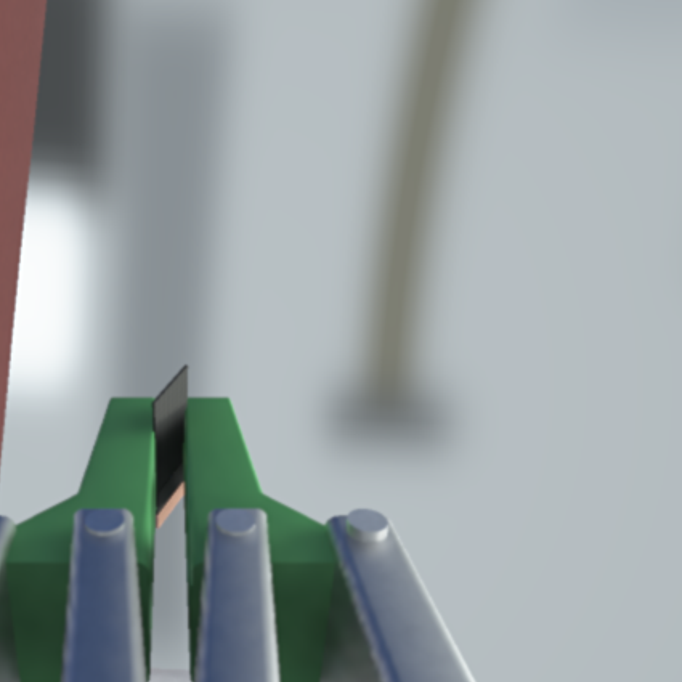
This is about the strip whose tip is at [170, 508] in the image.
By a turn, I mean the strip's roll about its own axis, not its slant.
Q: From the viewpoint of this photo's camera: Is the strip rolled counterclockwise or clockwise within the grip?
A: clockwise
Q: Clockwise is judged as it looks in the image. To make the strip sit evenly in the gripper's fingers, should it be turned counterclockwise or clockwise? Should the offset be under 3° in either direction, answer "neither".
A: counterclockwise
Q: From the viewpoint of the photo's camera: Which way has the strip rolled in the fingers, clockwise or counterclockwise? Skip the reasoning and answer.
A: clockwise
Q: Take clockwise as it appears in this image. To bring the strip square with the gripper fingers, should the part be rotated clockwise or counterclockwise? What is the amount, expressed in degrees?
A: 31.2° counterclockwise
